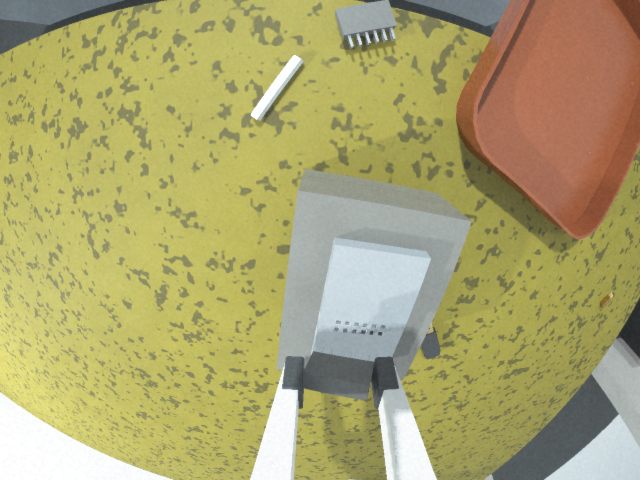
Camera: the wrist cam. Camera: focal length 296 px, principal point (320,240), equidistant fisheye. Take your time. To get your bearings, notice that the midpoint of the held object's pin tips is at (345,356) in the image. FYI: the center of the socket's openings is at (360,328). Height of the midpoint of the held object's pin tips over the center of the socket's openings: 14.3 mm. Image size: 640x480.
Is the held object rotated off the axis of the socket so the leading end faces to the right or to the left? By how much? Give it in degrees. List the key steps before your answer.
Leading end at (345,356)
20 mm back along its center line: (337,380)
If it were straight, that would be at (347,385)
The difference has a component of 9.5 px to the left
At about 2.08 px/mm, that's 9.5 / 2.08 = 4.6 mm
Its back end leans asin(4.6 / 20) = 13° that way, so its leading end points to the right
So: 13° right
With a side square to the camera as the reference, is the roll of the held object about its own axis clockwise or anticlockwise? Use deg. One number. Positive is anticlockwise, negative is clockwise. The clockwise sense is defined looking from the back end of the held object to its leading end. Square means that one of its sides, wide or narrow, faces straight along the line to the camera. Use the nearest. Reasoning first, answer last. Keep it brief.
Across its leading end, its midline runs from (320,351) to (370,360)
Square to the camera, that would run from (321,348) to (369,362)
So it's rolled about 8° anticlockwise
So: +8
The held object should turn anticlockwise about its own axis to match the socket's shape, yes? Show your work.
Across its leading end, its midline runs from (320,351) to (370,360)
Matched to the socket, that would run from (321,349) to (369,362)
So it's rolled about 8° anticlockwise
So: No
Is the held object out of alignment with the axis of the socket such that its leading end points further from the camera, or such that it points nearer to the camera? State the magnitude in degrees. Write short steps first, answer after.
Leading end at (345,356)
20 mm back along its center line: (337,380)
If it were straight, that would be at (347,385)
The difference has a component of 4.1 px nearer to the camera
At about 1.22 px/mm, that's 4.1 / 1.22 = 3.4 mm
Its back end leans asin(3.4 / 20) = 10° that way, so its leading end points further from the camera
So: 10° further
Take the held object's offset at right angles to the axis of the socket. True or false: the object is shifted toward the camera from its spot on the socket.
False
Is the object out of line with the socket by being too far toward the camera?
No
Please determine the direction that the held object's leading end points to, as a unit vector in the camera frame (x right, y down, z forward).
[0.26, -0.28, 0.93]
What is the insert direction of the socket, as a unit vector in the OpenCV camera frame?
[0.01, -0.42, 0.91]
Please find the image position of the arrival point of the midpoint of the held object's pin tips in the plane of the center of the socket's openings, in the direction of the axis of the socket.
(343,338)
